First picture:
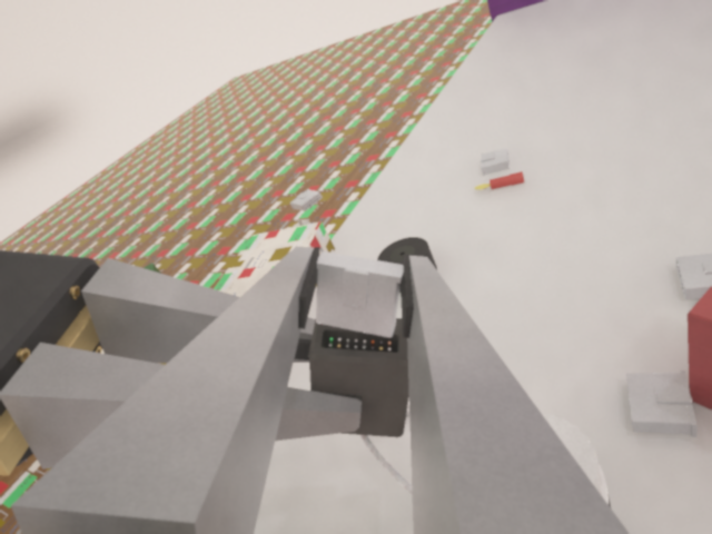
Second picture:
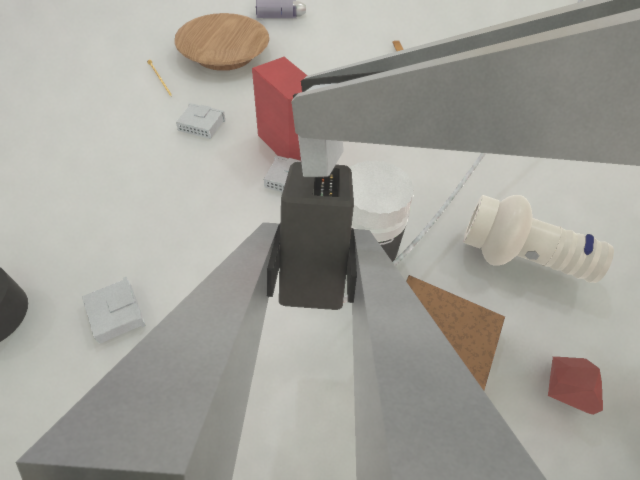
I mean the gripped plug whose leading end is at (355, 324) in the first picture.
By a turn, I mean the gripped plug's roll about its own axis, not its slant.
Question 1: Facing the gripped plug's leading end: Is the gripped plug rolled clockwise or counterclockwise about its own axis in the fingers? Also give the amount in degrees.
counterclockwise, 11°
